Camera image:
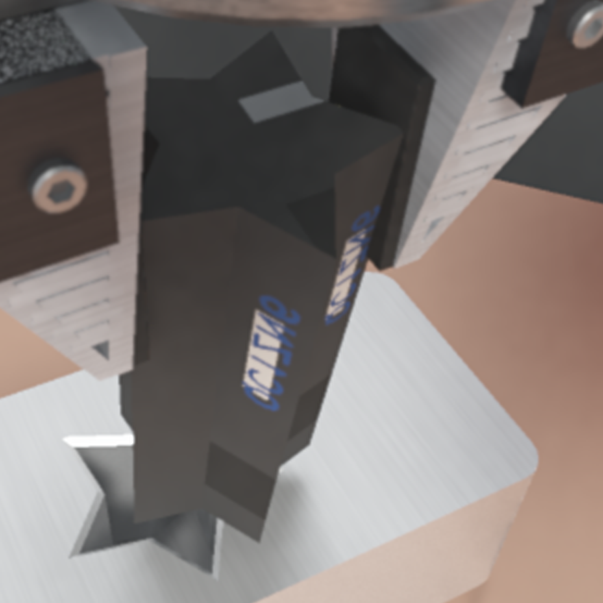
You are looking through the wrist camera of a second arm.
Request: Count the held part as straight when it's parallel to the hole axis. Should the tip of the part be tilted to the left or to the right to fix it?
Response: The tip should be tilted to the right.

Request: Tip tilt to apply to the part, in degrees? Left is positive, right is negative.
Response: -3.4°

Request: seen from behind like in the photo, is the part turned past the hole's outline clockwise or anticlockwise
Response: anticlockwise

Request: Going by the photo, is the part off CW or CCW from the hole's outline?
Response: It's off 1.7° CCW.

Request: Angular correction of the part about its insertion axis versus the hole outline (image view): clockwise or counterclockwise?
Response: clockwise

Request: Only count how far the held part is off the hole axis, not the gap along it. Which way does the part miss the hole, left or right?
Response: right

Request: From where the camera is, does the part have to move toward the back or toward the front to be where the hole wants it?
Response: front

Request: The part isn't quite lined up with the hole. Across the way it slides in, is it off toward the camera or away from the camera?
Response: away

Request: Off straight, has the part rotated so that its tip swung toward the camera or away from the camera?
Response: Away from the camera
